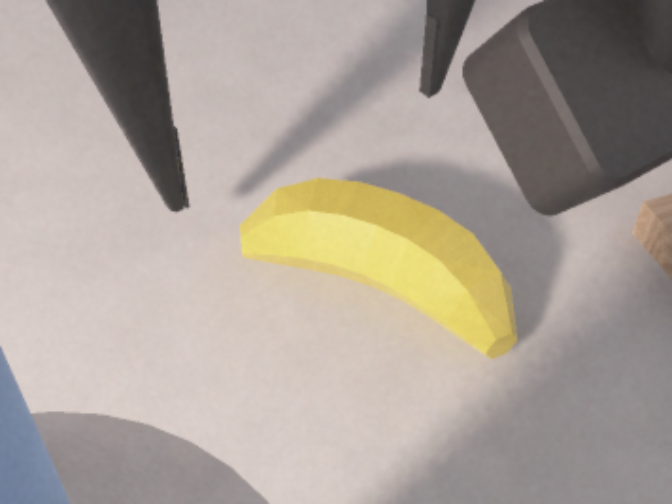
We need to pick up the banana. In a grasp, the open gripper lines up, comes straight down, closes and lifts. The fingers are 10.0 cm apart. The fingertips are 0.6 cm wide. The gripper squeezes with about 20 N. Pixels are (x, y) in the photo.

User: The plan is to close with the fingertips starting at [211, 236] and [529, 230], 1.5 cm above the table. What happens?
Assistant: It slips out of the fingers as they lift.
